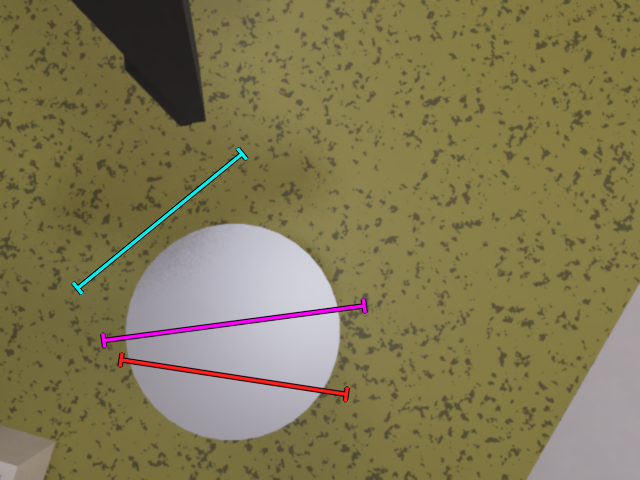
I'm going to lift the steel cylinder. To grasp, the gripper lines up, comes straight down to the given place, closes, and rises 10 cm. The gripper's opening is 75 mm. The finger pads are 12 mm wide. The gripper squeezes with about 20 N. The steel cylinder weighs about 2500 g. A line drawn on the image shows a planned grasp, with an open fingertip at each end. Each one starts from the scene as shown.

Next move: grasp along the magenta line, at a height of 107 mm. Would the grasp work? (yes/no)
no

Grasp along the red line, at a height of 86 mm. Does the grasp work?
No

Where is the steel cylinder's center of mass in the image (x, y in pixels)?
(256, 313)
